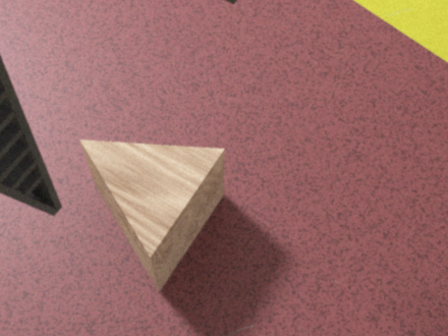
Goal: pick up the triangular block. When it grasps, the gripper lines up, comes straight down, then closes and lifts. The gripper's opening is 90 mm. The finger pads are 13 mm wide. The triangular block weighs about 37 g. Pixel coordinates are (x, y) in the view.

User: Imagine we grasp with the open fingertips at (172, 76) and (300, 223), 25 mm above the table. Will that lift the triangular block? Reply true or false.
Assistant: false
